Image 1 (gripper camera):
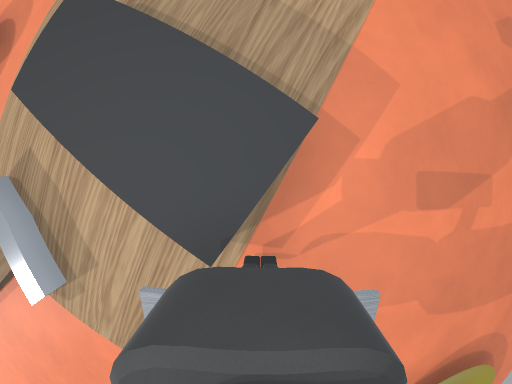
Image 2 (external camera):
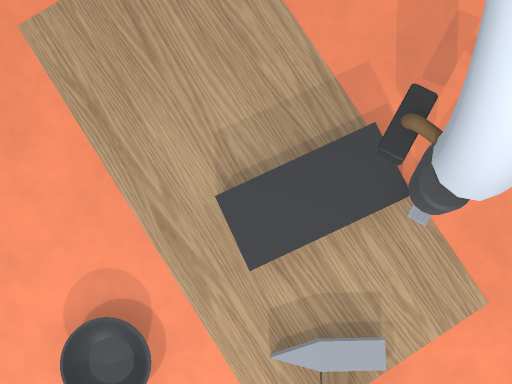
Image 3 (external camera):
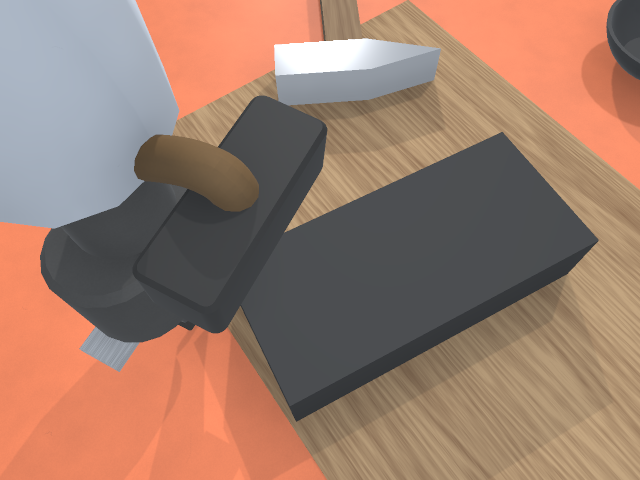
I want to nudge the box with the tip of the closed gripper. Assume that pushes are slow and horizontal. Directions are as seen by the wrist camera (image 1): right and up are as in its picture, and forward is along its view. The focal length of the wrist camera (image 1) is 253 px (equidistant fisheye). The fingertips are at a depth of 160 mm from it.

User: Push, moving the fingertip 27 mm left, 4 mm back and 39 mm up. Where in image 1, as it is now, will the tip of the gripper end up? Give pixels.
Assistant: (216, 203)

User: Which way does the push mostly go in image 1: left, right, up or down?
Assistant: up

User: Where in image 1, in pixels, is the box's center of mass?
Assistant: (133, 98)

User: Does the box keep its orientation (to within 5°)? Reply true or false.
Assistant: true
